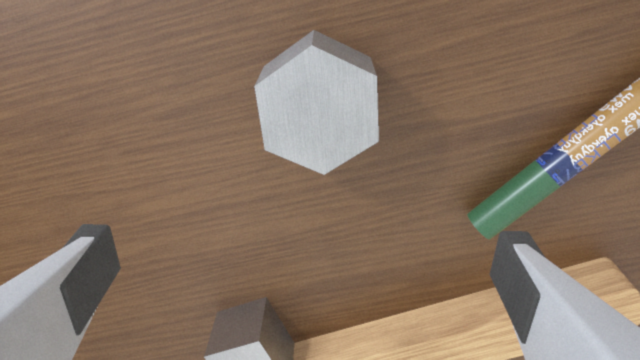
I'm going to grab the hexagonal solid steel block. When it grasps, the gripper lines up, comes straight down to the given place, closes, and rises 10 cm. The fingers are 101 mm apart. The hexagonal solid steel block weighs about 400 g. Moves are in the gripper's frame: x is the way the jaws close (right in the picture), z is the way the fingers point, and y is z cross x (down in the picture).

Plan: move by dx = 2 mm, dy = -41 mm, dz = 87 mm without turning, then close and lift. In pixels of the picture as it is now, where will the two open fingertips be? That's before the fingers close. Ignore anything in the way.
[190, 26] and [448, 29]

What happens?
A finger catches its edge, and pushes it aside.

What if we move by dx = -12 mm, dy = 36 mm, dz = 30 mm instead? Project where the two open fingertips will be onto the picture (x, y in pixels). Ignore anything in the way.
[139, 276] and [416, 281]

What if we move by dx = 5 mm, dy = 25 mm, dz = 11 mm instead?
[161, 291] and [481, 296]

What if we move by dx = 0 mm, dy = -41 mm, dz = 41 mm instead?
[143, 58] and [476, 62]
